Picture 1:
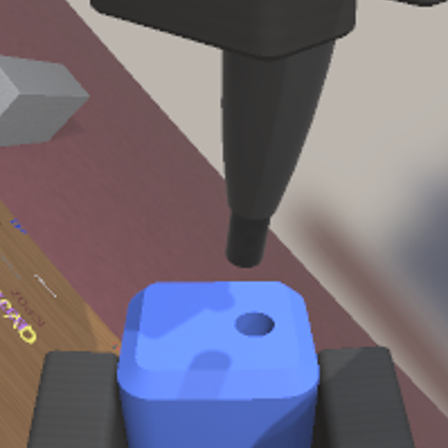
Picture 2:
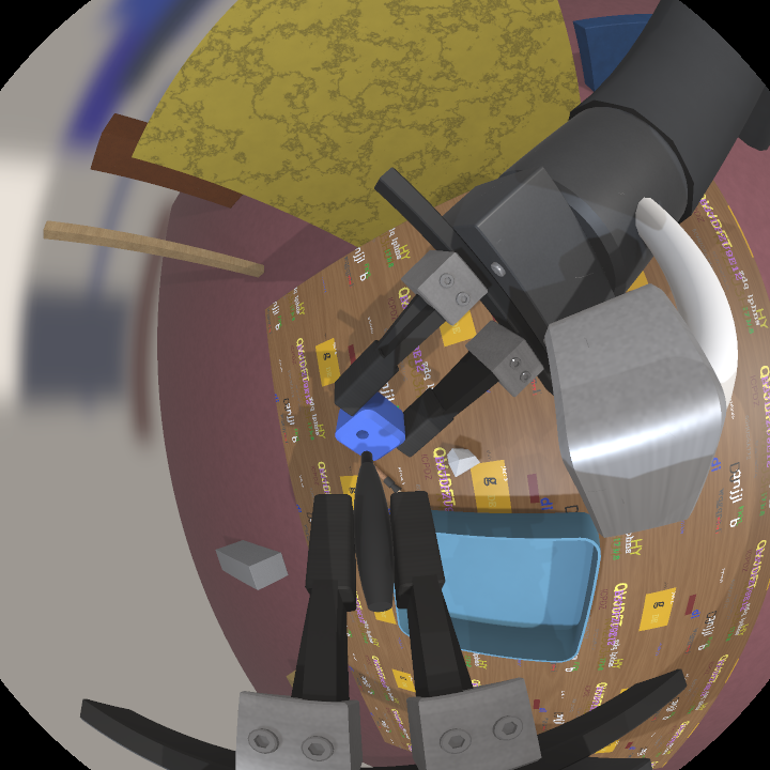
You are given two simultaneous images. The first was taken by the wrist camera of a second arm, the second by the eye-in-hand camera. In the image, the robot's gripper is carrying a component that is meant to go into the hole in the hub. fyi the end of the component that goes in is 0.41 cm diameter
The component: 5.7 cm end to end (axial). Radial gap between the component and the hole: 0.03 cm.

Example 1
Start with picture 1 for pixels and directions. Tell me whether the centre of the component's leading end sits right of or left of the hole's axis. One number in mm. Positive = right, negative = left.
-1
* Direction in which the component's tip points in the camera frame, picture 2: [-0.09, -0.36, 0.93]
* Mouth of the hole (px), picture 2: [362, 434]

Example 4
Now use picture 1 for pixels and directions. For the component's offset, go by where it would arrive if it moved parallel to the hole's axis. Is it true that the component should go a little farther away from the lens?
Yes

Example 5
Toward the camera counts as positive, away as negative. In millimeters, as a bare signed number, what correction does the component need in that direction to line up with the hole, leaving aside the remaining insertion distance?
-1
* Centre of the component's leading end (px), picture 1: [244, 255]
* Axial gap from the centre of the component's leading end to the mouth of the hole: 11 mm

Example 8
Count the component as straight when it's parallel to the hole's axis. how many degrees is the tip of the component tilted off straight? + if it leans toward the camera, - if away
-12°

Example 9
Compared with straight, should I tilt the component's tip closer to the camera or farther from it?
Closer to the camera.
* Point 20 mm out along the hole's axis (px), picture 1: [258, 168]
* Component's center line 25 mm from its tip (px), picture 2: [370, 505]
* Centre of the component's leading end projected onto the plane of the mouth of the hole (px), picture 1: [243, 331]
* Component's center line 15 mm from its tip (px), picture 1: [263, 138]
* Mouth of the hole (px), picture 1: [254, 324]

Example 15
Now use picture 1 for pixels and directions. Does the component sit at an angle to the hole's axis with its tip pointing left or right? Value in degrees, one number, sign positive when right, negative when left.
-6

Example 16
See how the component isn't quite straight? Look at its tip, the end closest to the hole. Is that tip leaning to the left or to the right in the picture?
Left
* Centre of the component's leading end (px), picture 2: [366, 455]
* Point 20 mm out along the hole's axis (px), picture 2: [359, 476]
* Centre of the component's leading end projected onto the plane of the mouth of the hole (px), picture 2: [367, 434]

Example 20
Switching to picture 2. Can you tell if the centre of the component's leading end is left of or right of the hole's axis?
Right

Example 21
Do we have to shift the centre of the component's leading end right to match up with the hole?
No
